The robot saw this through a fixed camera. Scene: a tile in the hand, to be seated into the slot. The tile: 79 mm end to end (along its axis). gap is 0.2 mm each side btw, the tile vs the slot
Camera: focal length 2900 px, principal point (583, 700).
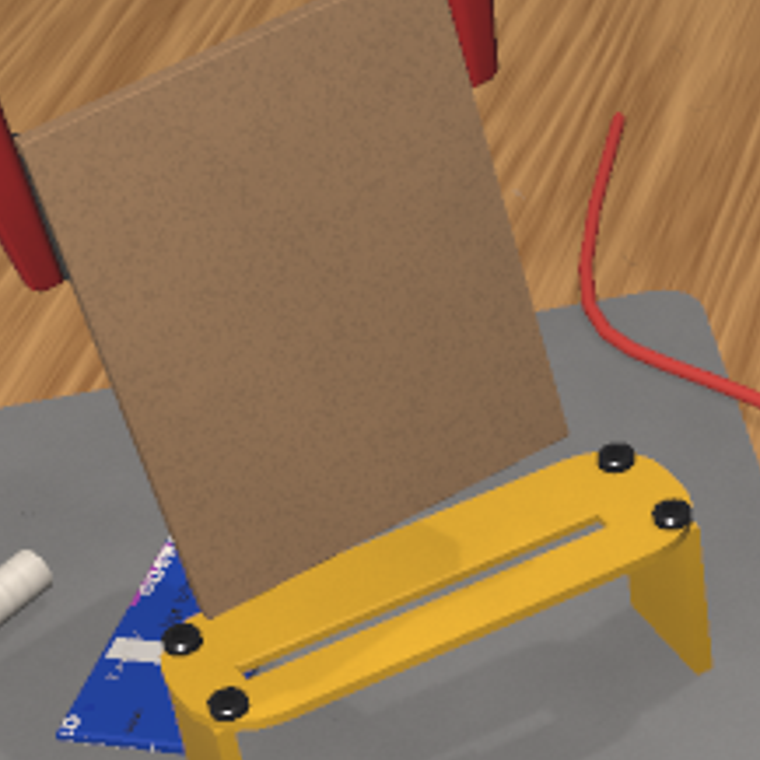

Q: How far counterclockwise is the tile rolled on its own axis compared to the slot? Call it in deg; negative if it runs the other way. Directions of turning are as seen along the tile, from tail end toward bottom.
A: +1

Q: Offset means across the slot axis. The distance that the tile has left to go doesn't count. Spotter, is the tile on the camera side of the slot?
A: Yes

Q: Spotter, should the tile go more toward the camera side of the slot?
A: No

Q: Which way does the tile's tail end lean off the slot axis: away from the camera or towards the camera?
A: away

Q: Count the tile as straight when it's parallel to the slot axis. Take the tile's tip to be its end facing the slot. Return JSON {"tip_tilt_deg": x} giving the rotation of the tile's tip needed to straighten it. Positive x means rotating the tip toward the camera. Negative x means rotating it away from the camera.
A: {"tip_tilt_deg": -4}

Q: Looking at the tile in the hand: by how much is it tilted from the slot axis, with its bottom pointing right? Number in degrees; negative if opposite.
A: +7
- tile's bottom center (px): (388, 522)
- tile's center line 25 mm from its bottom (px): (341, 383)
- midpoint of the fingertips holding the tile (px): (267, 178)
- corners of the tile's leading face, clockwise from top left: (200, 612), (559, 427), (570, 436), (208, 621)
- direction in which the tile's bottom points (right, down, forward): [0.23, 0.76, 0.61]
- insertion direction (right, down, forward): [0.10, 0.74, 0.67]
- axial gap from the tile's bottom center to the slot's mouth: 16.4 mm
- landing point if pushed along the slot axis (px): (403, 607)
